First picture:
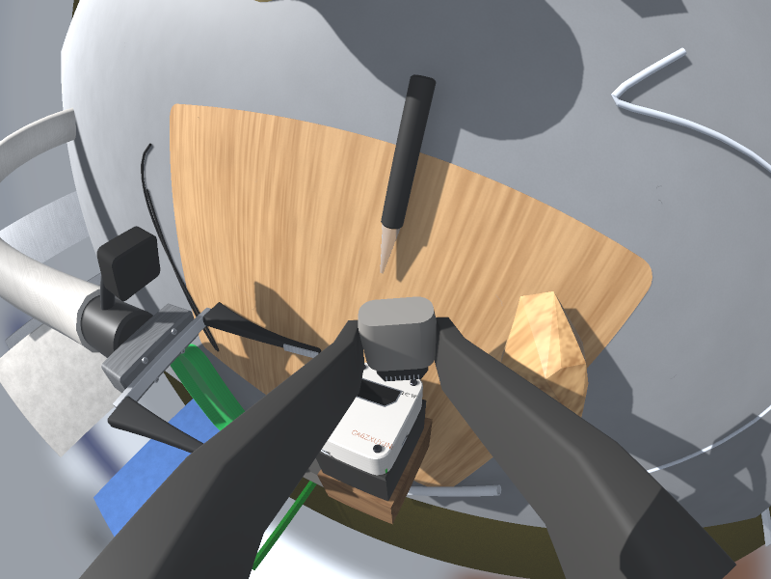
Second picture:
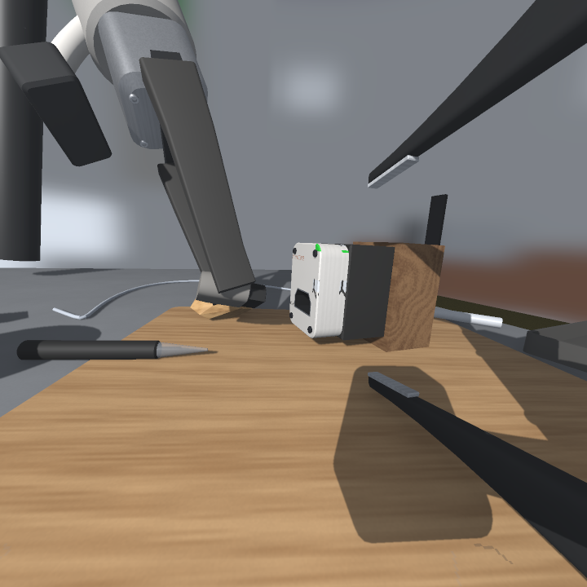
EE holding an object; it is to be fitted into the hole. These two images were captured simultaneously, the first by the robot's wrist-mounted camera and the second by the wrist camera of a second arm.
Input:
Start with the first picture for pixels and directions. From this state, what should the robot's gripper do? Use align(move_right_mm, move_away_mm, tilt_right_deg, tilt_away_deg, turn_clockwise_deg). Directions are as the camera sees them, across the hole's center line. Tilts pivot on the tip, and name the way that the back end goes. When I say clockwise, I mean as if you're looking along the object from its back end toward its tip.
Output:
align(-13.8, 6.8, 4, 10, 24)
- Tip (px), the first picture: (402, 370)
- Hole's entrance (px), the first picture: (375, 392)
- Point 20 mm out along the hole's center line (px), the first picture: (372, 365)
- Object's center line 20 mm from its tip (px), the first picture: (399, 342)
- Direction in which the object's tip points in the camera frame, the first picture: [0.09, 0.75, 0.66]
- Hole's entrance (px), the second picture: (302, 300)
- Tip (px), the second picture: (260, 296)
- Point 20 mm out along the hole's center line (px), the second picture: (271, 301)
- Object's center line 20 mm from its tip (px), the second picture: (229, 291)
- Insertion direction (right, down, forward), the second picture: [0.93, -0.02, 0.36]
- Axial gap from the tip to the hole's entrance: 22.7 mm
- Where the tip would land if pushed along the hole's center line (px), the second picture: (293, 296)
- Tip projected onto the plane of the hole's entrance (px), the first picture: (402, 401)
